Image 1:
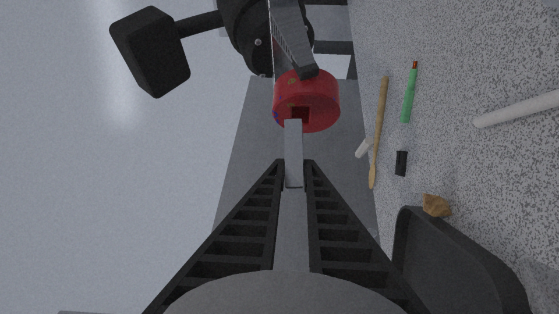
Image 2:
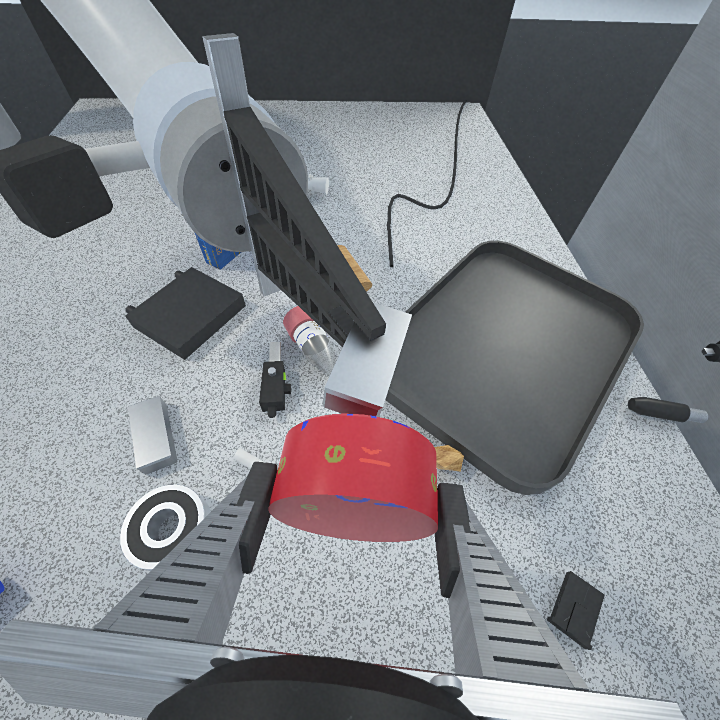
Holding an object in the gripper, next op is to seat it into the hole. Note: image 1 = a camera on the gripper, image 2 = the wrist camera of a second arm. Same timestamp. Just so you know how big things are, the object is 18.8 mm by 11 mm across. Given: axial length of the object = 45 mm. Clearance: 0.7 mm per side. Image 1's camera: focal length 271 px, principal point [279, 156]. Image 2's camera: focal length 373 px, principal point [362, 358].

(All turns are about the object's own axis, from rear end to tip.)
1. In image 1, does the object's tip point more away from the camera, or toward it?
Away

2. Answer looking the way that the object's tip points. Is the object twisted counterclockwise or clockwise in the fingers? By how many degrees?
Counterclockwise, 5°

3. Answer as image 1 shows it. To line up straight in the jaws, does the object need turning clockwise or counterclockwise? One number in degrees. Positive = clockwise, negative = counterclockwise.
5
